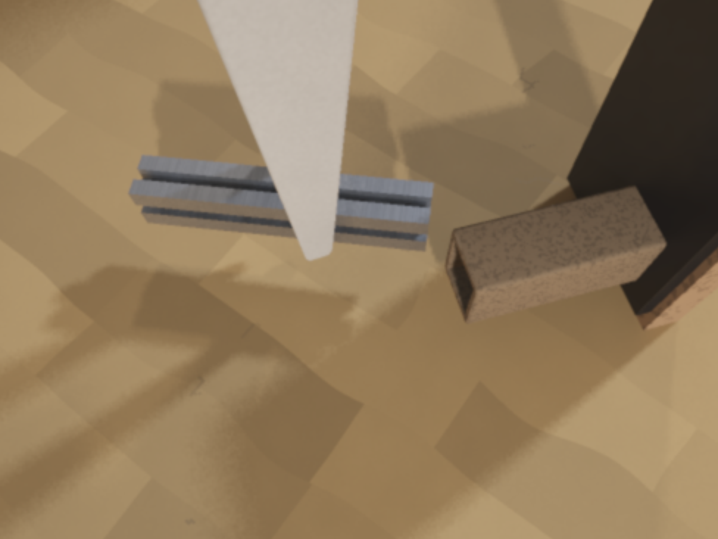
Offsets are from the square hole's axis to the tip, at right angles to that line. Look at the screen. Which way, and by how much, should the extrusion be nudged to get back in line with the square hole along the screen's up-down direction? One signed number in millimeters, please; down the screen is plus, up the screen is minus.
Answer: +13.3 mm
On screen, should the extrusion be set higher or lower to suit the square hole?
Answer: lower
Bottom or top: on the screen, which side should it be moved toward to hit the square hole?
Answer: bottom
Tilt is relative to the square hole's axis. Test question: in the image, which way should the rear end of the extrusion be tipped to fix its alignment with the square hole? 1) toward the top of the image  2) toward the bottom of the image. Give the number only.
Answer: 2
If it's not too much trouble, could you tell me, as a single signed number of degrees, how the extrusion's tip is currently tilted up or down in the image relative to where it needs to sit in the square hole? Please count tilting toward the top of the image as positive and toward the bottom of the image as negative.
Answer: -20°
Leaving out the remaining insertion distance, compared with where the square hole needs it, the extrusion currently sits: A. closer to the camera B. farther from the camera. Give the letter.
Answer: B
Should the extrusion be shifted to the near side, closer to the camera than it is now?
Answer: Yes
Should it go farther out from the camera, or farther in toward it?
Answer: Farther in toward the camera, 4.7 mm.
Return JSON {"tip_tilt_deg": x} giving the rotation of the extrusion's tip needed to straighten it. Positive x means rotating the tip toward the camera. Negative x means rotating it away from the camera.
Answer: {"tip_tilt_deg": -13}
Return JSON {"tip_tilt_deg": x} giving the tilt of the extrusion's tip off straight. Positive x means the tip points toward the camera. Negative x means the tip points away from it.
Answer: {"tip_tilt_deg": 13}
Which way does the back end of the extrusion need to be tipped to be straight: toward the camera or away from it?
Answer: The back end needs to be tipped toward the camera.
